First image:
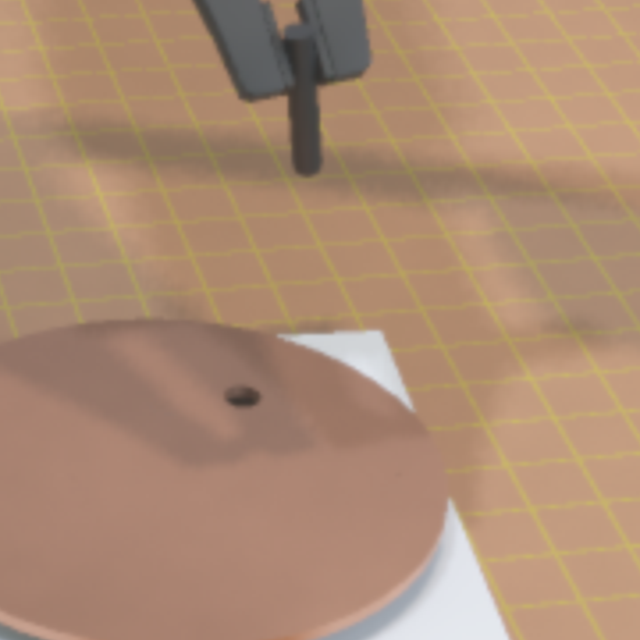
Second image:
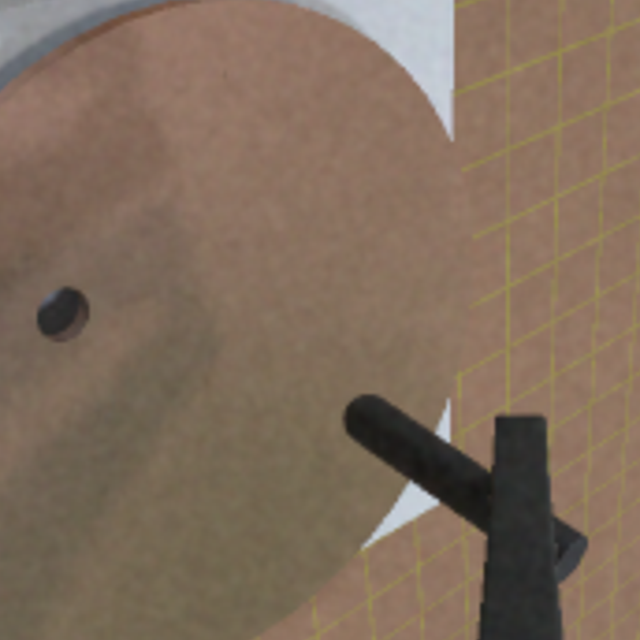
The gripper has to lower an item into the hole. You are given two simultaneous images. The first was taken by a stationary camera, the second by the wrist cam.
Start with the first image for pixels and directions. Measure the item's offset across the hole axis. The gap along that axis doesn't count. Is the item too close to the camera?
Yes.
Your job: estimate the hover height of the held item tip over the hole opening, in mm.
46.0 mm
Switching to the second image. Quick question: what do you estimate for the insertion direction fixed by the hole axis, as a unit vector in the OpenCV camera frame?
[-0.73, -0.46, 0.51]
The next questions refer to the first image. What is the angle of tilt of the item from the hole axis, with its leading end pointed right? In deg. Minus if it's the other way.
+8
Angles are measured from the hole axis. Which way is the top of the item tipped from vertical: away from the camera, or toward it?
toward
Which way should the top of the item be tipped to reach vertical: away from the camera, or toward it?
away
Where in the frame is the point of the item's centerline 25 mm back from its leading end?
[299, 42]
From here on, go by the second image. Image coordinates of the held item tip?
[350, 407]
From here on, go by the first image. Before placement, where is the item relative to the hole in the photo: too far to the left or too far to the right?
It's too far to the right.
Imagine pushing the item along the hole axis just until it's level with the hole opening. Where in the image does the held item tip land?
[286, 407]
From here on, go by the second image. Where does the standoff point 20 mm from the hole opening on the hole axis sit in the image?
[164, 381]
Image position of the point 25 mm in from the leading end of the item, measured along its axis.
[551, 546]
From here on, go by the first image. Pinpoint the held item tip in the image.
[308, 174]
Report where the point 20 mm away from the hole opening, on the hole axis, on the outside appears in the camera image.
[249, 298]
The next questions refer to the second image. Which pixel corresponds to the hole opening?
[63, 315]
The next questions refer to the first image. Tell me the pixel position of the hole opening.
[242, 396]
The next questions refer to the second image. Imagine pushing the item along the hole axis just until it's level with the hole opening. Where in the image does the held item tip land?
[84, 247]
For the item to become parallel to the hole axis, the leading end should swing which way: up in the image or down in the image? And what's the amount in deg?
Down, 3 deg
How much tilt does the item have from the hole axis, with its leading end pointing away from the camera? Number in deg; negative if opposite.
-9
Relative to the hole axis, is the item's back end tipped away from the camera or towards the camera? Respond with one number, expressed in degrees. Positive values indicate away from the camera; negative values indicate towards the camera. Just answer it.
+9
